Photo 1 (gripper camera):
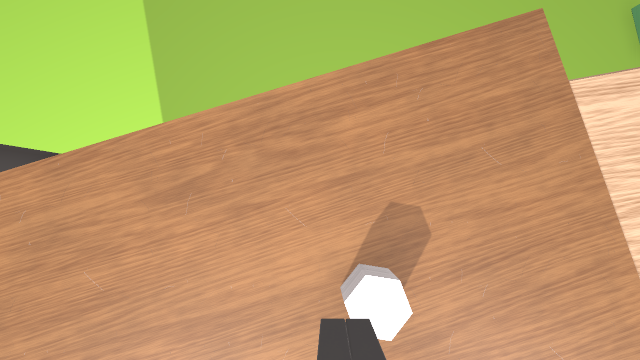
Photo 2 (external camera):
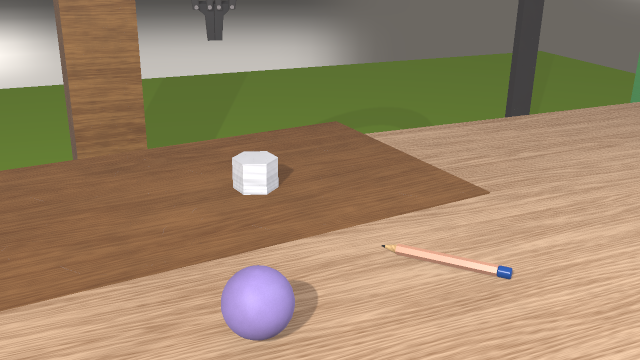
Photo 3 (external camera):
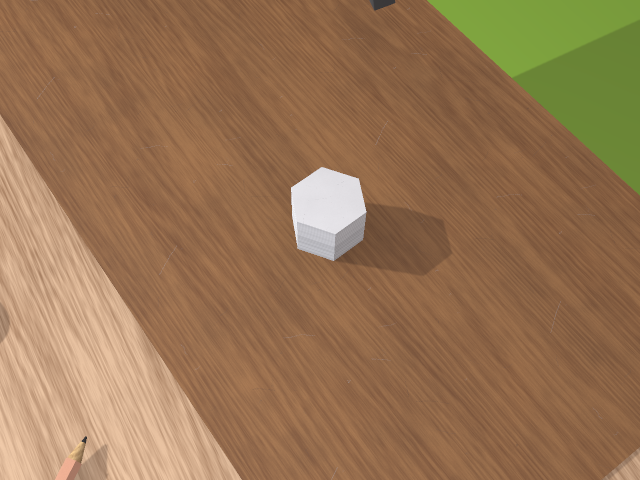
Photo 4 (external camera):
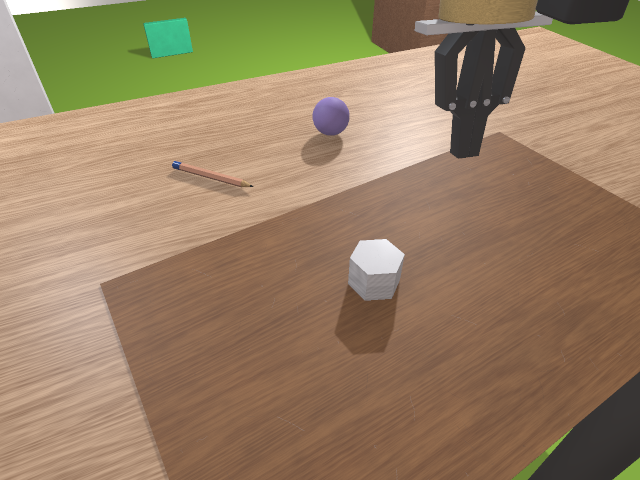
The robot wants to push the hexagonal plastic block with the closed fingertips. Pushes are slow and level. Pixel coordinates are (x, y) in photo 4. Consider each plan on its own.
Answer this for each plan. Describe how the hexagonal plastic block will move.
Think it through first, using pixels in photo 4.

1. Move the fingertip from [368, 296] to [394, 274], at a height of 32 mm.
Center of mass: [375, 269]
Looking along the push, its line passes 24 mm right of the center of mass.
Pushing on the right turns it counterclockwise.
Answer: It slides, and turns counterclockwise by about 20° (seen from above).

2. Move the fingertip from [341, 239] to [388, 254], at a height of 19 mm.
Center of mass: [375, 269]
Looking along the push, its line passes 26 mm left of the center of mass.
Pushing on the left turns it clockwise.
Answer: It slides, and turns clockwise by about 20° (seen from above).

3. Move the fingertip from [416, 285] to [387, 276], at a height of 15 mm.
Center of mass: [375, 269]
The line of the push goes through the center of mass.
That leaves almost no lever to turn it.
Answer: It slides along with almost no turn.

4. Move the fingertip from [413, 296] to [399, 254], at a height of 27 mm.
Center of mass: [375, 269]
Looking along the push, its line passes 27 mm right of the center of mass.
Pushing on the right turns it counterclockwise.
Answer: It slides, and turns counterclockwise by about 25° (seen from above).

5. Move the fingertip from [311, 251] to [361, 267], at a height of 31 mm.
Center of mass: [375, 269]
Looking along the push, its line passes 14 mm right of the center of mass.
Pushing on the right turns it counterclockwise.
Answer: It slides, and turns counterclockwise by about 25° (seen from above).

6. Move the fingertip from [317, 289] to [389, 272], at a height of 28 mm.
Center of mass: [375, 269]
Looking along the push, its line passes 15 mm right of the center of mass.
Pushing on the right turns it counterclockwise.
Answer: It slides, and turns counterclockwise by about 40° (seen from above).
